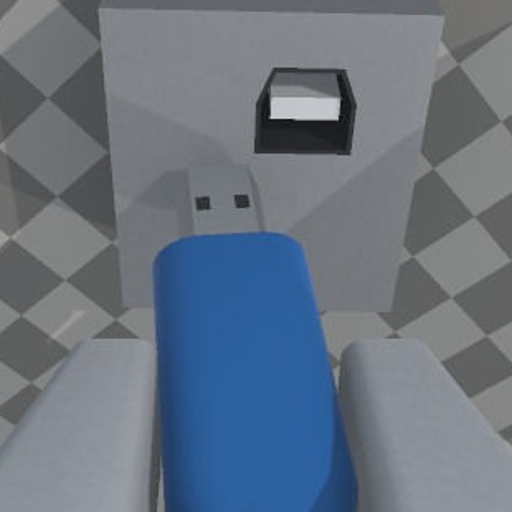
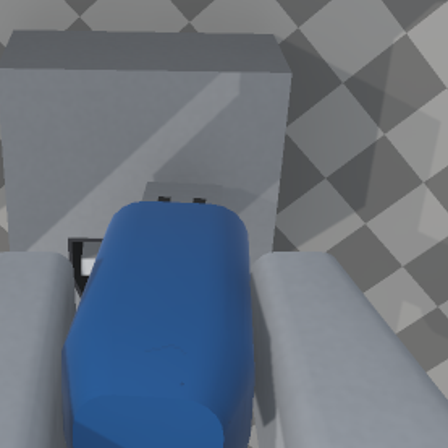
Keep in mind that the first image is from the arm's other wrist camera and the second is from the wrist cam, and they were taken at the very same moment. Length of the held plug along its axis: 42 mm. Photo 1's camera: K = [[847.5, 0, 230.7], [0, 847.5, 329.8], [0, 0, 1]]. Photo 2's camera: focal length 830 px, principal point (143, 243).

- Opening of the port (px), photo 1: (305, 112)
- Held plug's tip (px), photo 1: (217, 193)
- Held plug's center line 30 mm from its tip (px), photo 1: (252, 452)
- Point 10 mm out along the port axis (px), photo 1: (313, 167)
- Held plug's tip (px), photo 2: (183, 214)
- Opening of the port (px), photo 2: (109, 270)
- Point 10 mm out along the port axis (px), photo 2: (106, 322)
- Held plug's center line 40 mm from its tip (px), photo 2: (149, 437)
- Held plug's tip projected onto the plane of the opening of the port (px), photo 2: (183, 209)
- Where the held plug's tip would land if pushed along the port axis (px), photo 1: (217, 187)
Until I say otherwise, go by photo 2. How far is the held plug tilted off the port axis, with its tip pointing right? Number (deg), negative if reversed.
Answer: 6
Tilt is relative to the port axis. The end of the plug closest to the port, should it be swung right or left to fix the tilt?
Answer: It should be swung left.
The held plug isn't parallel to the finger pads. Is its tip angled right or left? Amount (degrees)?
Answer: Right, 6 deg
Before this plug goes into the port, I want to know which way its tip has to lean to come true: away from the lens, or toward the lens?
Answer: Toward the lens
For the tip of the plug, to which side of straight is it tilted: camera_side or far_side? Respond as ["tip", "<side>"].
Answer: ["tip", "far_side"]
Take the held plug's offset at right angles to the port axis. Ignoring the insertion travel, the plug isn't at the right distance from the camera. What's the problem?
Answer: It's too close to the camera.
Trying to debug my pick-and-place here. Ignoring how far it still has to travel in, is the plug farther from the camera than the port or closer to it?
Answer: Closer
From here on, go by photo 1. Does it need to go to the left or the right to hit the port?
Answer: right
